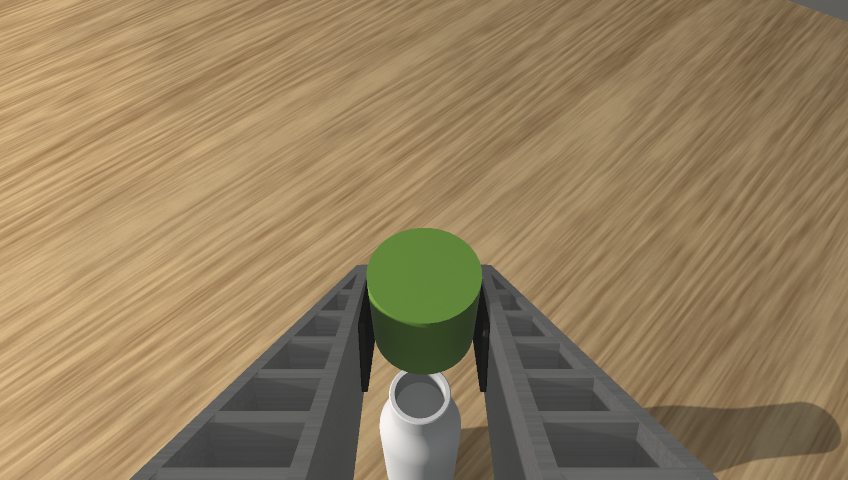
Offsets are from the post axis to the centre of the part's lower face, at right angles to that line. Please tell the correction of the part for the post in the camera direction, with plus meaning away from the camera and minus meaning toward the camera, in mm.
+1.4 mm
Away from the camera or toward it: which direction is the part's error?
Toward the camera.
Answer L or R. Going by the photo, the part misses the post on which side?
R
